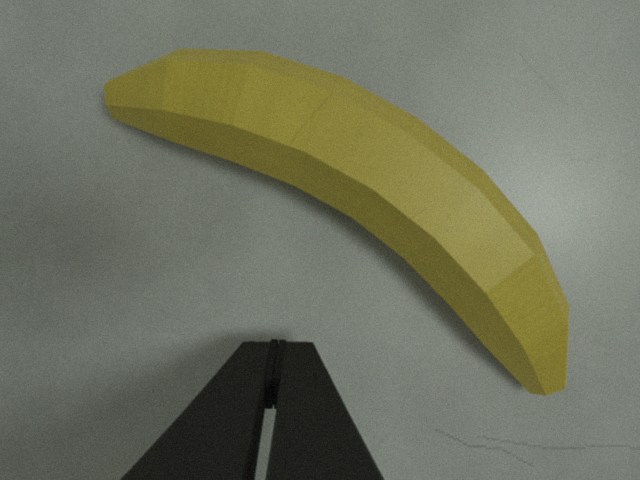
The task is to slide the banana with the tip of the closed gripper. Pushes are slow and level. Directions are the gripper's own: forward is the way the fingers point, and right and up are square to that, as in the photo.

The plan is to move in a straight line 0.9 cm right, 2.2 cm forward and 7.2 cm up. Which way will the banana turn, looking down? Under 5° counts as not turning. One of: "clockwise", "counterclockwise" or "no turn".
clockwise
